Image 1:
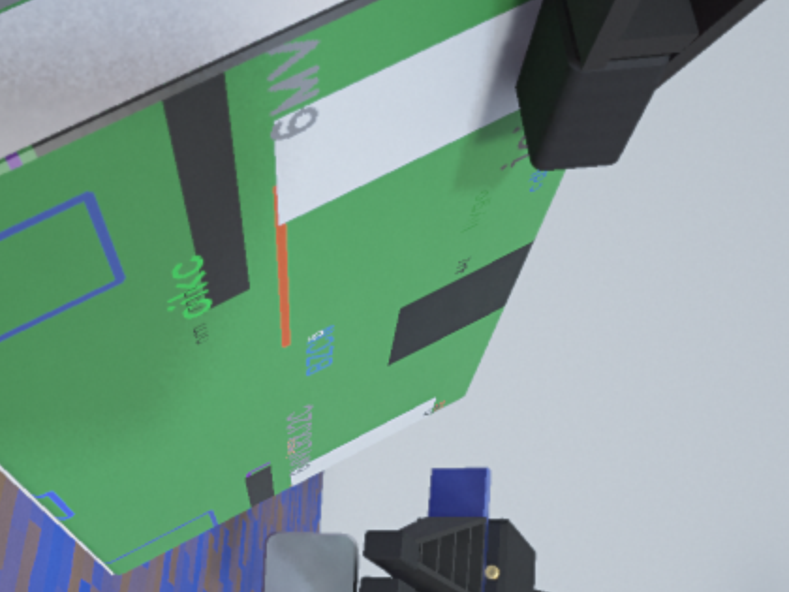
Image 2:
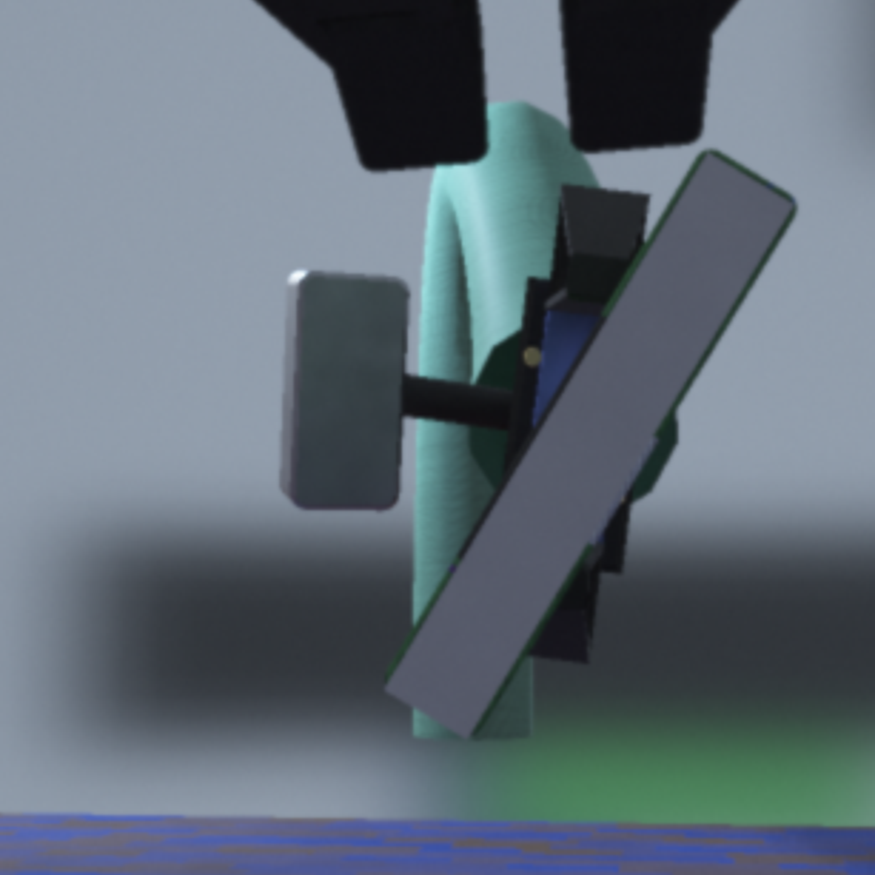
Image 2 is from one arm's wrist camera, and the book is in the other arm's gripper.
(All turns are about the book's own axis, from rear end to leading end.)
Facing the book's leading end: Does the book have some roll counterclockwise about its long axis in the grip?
no
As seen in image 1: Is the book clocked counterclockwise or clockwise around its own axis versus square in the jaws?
counterclockwise
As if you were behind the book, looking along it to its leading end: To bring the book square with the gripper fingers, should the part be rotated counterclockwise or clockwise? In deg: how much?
24° clockwise
